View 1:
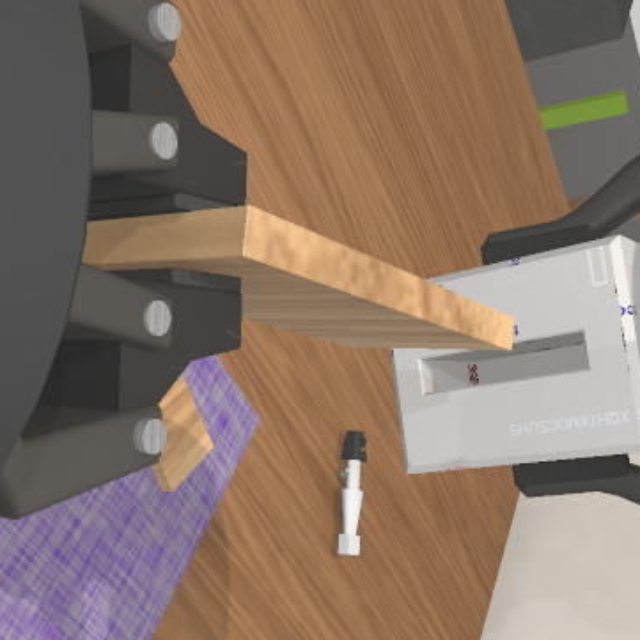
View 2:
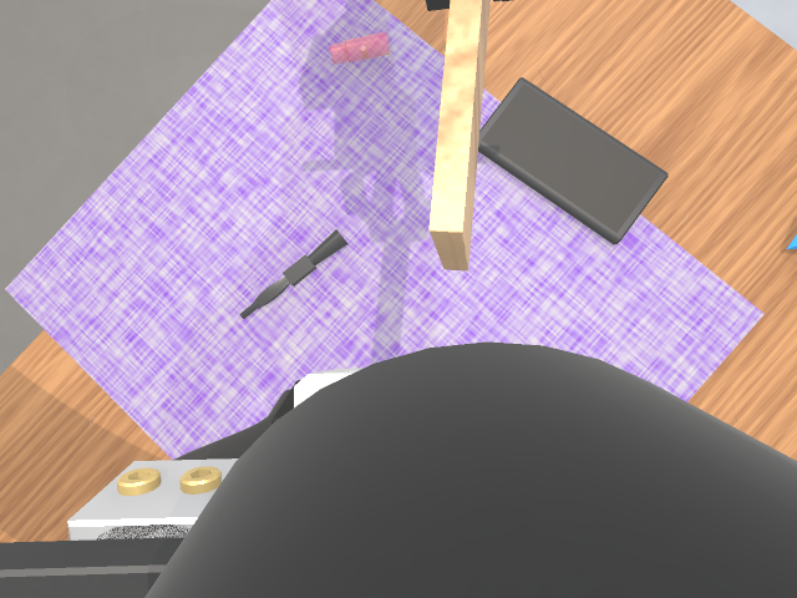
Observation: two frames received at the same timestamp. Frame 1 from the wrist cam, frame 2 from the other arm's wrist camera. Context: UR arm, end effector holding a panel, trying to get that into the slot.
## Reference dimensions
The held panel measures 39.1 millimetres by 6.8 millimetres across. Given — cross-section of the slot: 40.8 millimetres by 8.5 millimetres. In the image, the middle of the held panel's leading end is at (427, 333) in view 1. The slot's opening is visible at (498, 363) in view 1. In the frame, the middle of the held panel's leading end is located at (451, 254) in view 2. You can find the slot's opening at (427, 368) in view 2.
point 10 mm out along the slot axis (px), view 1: (481, 362)
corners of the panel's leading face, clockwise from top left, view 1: (353, 318), (514, 317), (511, 350), (350, 347)
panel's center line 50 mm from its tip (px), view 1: (293, 288)
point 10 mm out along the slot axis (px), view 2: (425, 323)
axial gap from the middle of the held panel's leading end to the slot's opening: 27 mm
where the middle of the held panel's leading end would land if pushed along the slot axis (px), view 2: (455, 367)
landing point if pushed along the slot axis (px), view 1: (477, 338)
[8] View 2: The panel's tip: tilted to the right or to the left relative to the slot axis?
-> left
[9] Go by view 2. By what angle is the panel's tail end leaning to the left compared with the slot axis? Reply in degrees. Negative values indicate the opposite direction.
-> -7
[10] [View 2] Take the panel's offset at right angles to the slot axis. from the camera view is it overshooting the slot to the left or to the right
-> to the right
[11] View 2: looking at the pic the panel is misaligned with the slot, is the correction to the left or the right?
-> to the left
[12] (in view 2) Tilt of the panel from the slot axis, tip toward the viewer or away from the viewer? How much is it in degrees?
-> toward, 1 degree
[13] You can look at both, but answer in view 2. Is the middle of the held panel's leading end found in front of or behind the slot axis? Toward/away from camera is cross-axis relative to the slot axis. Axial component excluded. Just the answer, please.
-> behind
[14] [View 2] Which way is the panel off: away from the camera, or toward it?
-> away
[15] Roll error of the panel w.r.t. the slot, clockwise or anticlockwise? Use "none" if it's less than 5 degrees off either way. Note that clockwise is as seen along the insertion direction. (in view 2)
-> clockwise
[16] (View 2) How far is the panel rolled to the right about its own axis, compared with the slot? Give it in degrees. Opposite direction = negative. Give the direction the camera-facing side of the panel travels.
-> -11
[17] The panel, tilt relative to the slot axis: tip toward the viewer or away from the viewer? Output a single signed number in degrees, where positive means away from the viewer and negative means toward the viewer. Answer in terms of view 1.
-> -2
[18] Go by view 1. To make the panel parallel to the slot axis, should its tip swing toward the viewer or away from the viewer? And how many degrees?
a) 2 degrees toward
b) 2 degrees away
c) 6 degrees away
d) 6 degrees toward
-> b
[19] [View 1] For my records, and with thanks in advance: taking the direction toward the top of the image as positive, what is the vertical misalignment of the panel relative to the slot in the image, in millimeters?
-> +6 mm
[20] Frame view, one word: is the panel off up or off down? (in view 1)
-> up
